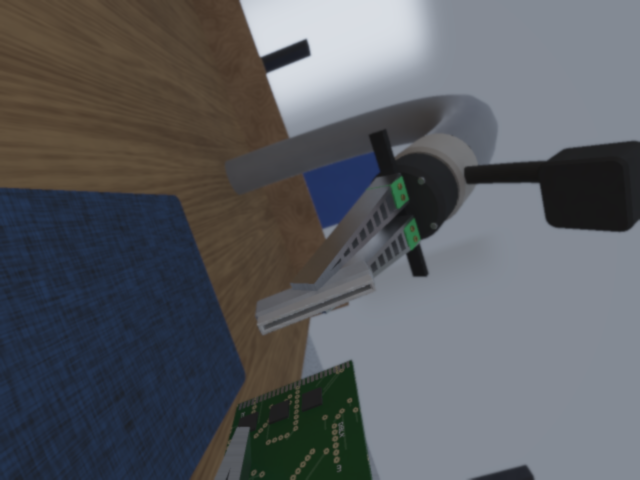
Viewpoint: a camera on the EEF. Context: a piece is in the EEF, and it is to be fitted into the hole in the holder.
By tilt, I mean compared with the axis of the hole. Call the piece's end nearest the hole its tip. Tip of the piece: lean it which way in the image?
Left
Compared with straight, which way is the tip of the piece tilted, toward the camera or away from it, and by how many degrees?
Toward the camera, 2°
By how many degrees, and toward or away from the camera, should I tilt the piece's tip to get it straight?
2 degrees, away from the camera.
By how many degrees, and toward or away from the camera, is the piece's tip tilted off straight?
2 degrees, toward the camera.
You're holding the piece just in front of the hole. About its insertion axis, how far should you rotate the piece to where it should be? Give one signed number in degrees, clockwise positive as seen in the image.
+5°
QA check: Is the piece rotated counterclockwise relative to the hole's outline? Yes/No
Yes
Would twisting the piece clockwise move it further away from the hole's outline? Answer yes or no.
No
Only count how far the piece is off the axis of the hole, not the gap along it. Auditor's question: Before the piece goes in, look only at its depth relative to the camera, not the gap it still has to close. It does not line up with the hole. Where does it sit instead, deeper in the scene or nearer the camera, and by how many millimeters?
Deeper in the scene, 21.2 mm
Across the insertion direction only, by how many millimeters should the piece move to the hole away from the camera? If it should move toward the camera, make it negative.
-21.2 mm
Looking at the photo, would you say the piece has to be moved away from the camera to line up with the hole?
No
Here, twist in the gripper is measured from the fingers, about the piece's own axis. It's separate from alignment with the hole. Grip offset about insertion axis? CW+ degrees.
-27°
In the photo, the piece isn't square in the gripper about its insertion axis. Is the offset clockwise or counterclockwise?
Counterclockwise
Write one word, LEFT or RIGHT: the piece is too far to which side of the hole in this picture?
LEFT
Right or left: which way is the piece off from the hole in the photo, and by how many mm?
Left, 14.1 mm
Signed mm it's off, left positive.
14.1 mm
